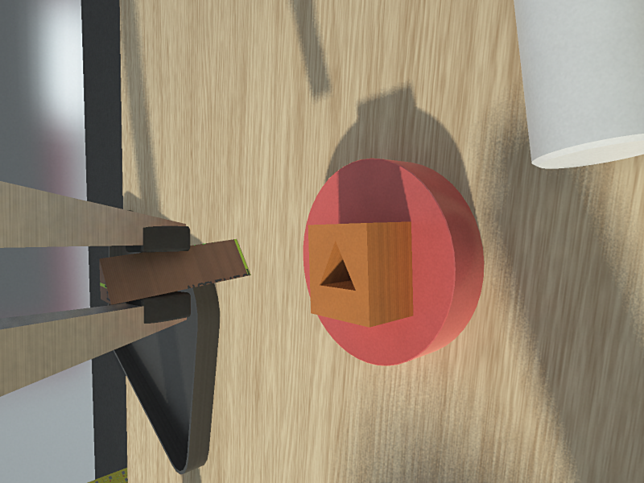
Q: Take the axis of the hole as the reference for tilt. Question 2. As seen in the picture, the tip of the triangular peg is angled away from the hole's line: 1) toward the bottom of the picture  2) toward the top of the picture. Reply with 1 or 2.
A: 2

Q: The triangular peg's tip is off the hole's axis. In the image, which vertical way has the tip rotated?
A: Up

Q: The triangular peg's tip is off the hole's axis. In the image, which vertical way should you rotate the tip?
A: Down

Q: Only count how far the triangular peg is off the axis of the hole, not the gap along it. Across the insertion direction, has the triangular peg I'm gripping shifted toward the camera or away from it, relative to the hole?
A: It has shifted away from the camera.

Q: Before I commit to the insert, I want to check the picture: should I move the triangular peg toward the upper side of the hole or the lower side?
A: Move it toward the lower side in the picture.

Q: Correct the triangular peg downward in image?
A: Yes

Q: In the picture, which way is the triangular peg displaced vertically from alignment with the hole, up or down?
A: Up
